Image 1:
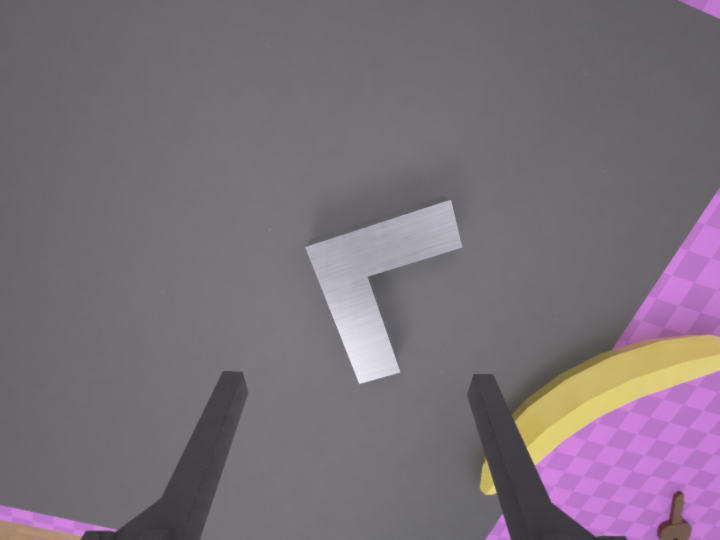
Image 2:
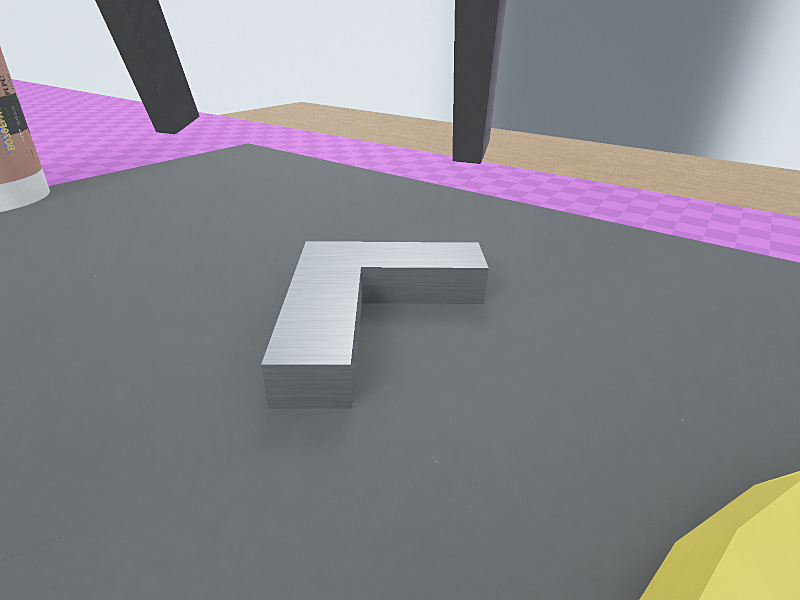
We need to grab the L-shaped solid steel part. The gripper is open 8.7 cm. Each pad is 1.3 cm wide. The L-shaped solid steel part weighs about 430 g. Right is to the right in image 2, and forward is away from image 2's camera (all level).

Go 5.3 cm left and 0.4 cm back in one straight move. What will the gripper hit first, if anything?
Nothing
